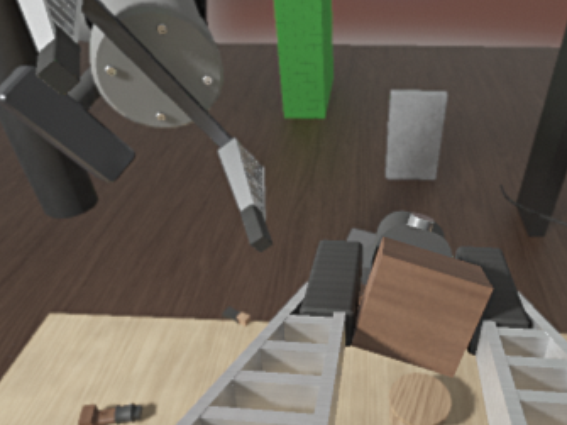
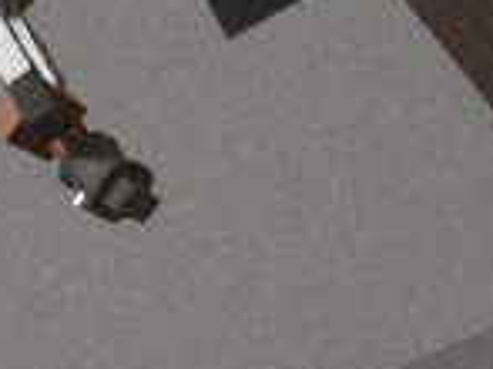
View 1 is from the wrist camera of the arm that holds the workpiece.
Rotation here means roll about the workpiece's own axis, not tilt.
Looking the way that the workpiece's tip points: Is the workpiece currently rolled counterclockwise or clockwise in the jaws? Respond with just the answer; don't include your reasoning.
Clockwise
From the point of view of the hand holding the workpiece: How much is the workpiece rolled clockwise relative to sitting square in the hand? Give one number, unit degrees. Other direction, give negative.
15.3
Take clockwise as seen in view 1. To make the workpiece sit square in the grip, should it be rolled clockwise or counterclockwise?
Counterclockwise
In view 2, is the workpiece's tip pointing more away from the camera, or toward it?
Toward
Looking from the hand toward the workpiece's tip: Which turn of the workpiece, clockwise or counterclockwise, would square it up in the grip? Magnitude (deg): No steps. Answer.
Counterclockwise, 15.3 deg
